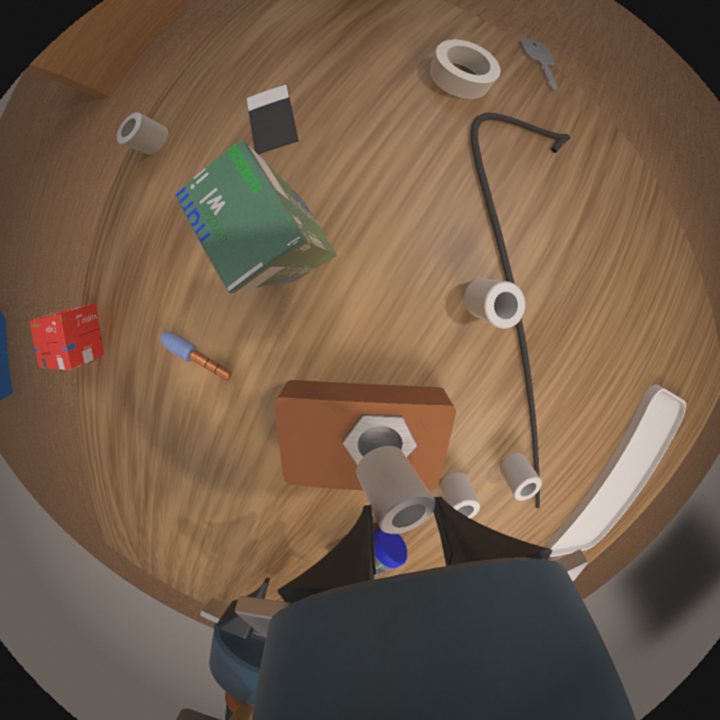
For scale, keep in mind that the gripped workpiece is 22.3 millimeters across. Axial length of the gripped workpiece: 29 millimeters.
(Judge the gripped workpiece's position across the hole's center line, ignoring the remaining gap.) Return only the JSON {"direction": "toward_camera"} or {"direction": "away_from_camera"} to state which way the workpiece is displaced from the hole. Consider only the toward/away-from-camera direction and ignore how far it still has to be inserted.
{"direction": "toward_camera"}
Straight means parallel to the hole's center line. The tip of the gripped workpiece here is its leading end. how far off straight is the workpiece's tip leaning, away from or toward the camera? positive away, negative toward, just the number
-5°
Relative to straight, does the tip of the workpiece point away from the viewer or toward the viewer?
toward
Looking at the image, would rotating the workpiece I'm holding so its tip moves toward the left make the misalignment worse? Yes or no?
Yes
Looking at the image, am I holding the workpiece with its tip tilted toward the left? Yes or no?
Yes
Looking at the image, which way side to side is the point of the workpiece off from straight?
Left
